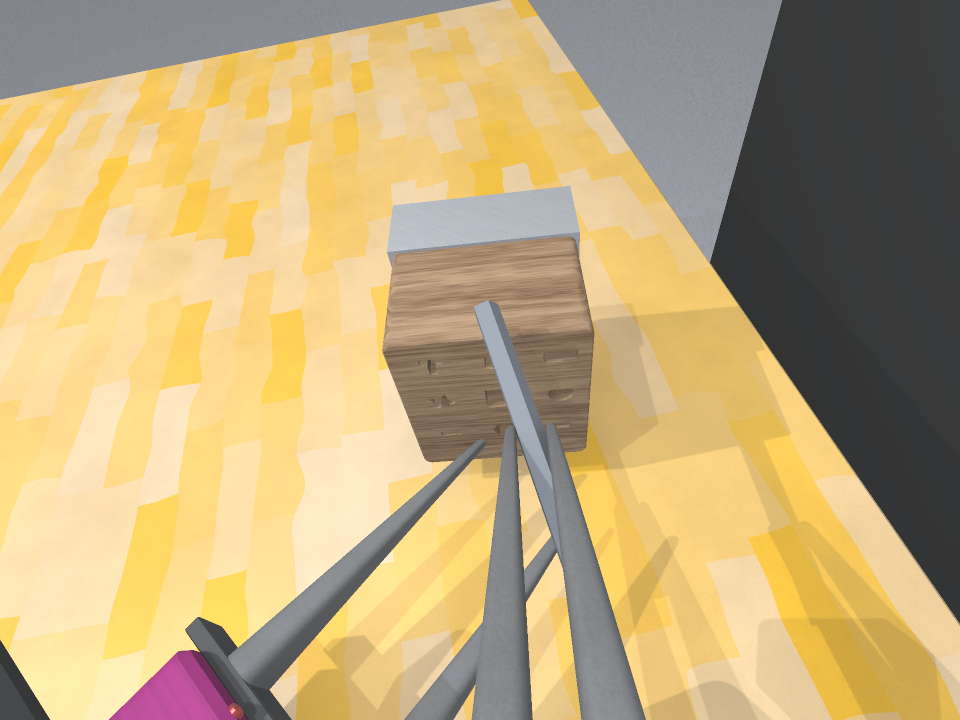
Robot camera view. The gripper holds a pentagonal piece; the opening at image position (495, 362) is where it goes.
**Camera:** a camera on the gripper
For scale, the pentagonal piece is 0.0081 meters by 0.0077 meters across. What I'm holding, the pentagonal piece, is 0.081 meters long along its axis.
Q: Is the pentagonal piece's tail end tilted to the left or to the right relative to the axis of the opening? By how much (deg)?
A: right, 14.9 degrees

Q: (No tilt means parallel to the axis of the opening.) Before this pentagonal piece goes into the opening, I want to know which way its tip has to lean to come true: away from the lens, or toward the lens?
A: Away from the lens

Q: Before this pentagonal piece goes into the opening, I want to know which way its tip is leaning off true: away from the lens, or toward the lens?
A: Toward the lens

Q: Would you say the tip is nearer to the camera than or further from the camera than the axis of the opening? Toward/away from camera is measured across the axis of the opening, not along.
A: nearer

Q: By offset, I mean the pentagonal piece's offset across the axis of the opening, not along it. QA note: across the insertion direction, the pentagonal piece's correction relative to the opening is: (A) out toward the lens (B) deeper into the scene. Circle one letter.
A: B

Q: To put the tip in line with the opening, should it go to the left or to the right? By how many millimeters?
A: right, 2.8 mm
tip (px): (485, 307)
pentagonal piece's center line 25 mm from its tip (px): (509, 376)
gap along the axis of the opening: 1.4 mm
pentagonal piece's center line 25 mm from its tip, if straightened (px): (487, 370)
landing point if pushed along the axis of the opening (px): (484, 304)
